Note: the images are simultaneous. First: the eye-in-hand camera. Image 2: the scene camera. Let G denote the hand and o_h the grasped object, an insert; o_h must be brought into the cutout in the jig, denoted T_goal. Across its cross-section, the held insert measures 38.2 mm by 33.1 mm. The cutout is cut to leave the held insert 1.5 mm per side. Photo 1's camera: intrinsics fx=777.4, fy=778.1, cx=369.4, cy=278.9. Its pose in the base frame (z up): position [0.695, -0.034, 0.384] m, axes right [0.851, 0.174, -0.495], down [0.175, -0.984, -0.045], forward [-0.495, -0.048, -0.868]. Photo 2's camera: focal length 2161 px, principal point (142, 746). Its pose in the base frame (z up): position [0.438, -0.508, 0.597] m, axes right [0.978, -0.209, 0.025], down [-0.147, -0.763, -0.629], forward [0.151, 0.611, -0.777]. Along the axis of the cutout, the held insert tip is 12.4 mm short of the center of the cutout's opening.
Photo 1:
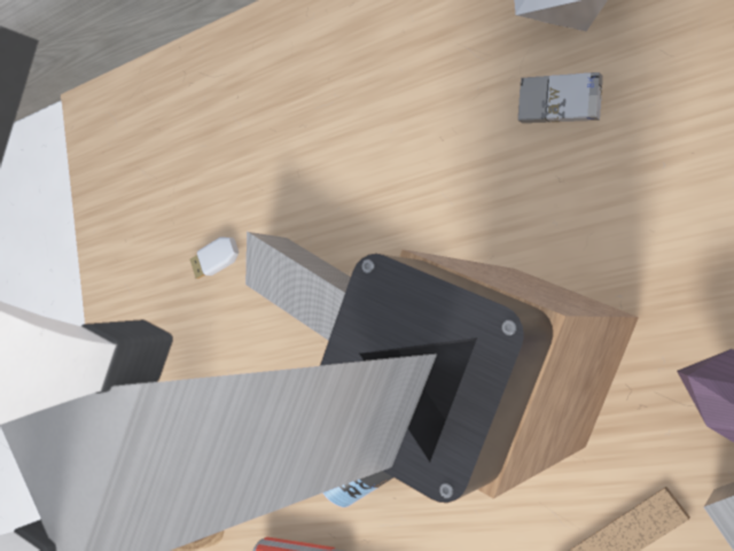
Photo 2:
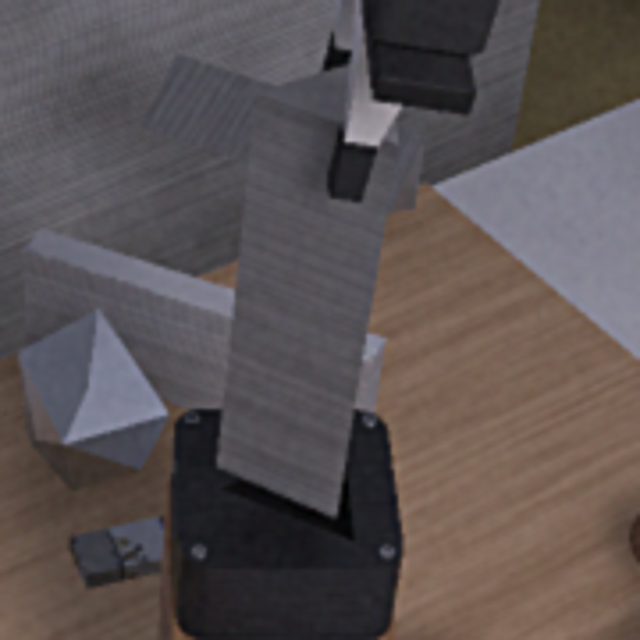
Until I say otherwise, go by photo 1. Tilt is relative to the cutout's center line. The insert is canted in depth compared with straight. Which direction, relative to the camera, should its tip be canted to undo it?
Toward the camera

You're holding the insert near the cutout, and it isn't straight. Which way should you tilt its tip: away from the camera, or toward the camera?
toward

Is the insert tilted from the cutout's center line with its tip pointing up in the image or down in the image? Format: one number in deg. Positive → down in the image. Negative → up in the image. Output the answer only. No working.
0

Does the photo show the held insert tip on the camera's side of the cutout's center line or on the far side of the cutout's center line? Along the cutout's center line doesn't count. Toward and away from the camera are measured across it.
Far side
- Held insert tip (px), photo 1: (384, 395)
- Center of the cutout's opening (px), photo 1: (420, 384)
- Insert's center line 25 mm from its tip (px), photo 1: (344, 402)
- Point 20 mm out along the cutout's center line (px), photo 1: (391, 389)
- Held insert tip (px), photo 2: (293, 469)
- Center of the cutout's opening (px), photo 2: (305, 488)
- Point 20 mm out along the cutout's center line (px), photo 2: (311, 437)
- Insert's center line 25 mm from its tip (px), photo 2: (303, 402)
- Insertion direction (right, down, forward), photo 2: [-0.03, 0.63, 0.78]
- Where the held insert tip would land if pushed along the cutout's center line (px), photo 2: (290, 500)
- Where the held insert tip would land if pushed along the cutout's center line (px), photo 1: (402, 392)

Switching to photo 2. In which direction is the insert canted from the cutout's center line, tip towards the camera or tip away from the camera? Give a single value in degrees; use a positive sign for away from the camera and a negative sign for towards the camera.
-1

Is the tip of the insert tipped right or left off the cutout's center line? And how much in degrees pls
1° left

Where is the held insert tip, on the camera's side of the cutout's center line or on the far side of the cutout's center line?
Camera's side

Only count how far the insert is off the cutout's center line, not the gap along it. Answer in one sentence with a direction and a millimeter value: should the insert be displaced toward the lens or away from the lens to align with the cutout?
It should be displaced 5.7 mm away from the lens.
